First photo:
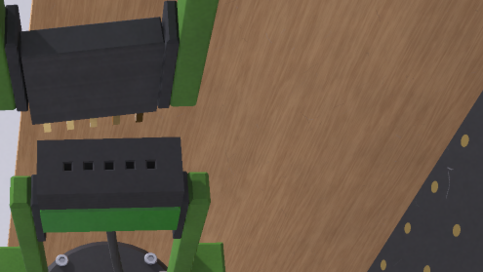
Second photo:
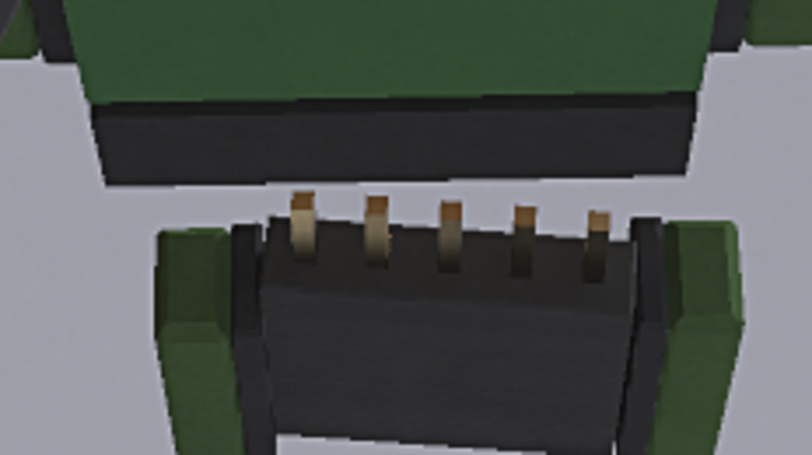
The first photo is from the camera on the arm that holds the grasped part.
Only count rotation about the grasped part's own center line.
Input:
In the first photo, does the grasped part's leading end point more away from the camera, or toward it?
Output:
Away
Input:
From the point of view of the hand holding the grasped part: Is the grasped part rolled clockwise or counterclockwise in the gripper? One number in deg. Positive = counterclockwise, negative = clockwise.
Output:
5.6
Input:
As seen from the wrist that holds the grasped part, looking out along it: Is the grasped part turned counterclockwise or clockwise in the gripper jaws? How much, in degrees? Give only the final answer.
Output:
5.6° counterclockwise
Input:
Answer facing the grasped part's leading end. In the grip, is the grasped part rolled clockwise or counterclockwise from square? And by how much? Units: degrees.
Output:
5.6° clockwise
